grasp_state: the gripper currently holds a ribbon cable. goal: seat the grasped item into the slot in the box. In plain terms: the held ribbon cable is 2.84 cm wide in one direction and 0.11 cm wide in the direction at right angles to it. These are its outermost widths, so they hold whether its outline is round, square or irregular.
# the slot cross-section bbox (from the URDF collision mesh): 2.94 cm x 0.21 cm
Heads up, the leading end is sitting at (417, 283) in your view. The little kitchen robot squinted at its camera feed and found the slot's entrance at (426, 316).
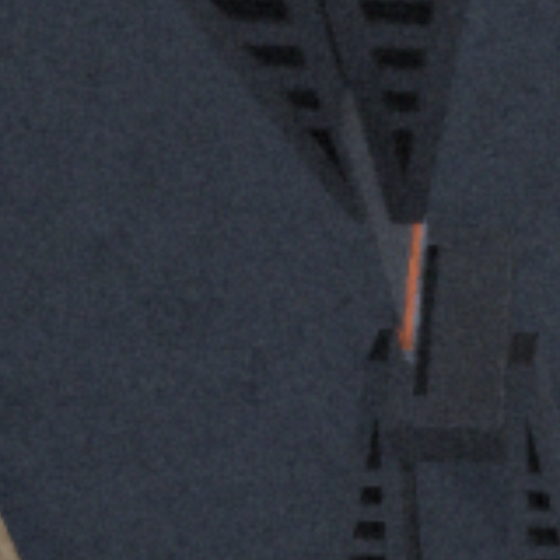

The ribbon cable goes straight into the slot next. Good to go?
Yes. It's lined up and straight, so push it straight in.
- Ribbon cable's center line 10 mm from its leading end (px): (409, 249)
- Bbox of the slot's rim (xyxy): [412, 243, 438, 394]
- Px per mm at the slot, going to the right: 5.8
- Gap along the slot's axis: 1.10 cm
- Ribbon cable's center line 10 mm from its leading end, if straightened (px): (409, 249)
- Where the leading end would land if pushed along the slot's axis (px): (426, 316)
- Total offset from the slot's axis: 0.00 cm
